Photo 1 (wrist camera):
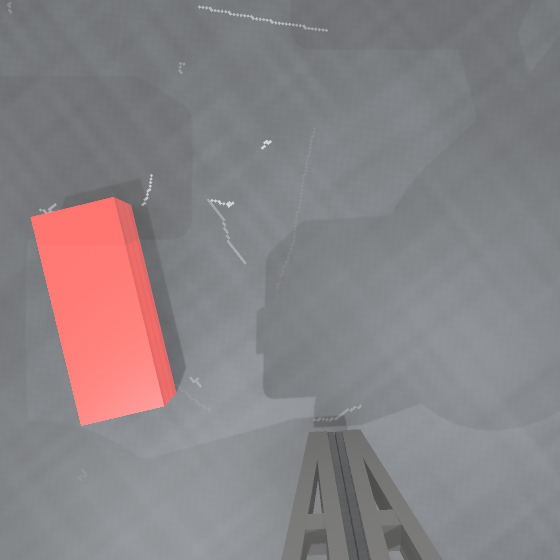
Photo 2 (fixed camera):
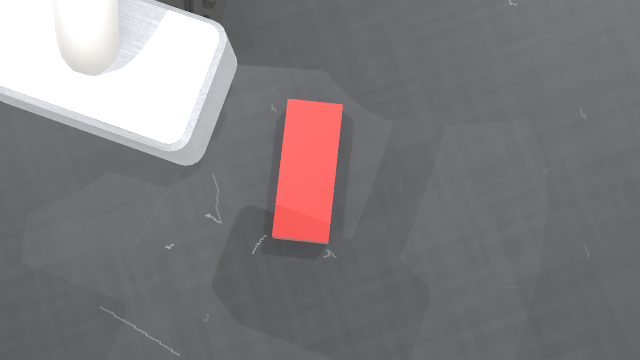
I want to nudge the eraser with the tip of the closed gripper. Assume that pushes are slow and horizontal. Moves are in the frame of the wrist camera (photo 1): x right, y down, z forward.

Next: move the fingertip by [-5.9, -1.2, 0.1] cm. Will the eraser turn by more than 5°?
Yes.

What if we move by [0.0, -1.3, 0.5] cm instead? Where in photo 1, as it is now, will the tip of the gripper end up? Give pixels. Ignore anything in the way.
[332, 381]

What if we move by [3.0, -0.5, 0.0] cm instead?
[449, 420]
